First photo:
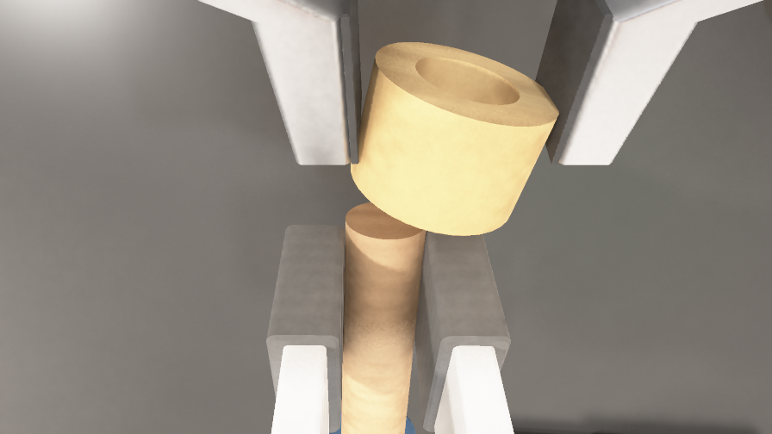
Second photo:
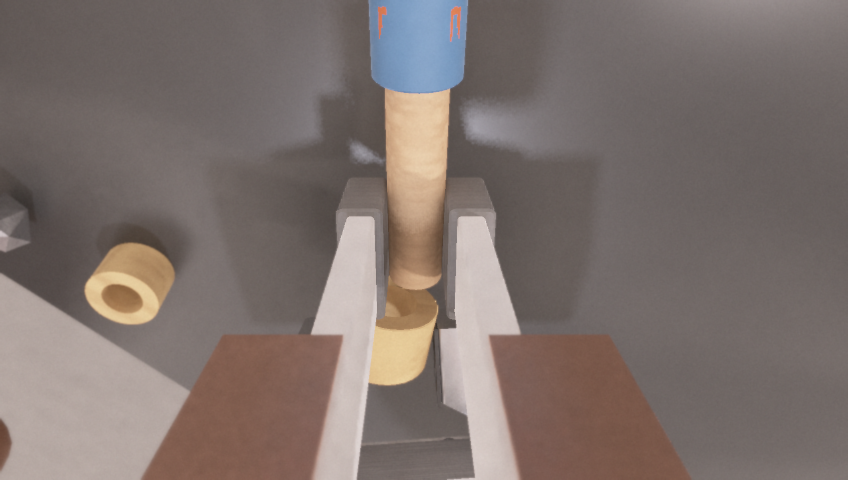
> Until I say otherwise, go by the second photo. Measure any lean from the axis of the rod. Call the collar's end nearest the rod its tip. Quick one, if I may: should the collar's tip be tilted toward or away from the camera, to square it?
Toward

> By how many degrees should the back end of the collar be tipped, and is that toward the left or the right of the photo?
10°, toward the right.

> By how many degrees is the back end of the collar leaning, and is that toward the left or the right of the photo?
10°, toward the left.

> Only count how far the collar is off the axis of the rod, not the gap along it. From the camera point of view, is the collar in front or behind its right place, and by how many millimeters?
In front, 2.0 mm

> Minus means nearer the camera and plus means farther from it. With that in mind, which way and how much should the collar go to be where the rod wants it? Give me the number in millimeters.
+2.0 mm

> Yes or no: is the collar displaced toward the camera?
Yes

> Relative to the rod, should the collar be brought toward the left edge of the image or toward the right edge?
It should be brought toward the right edge.

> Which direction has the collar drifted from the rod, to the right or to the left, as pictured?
It has drifted to the left.

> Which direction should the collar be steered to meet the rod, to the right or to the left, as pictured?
It should be steered to the right.
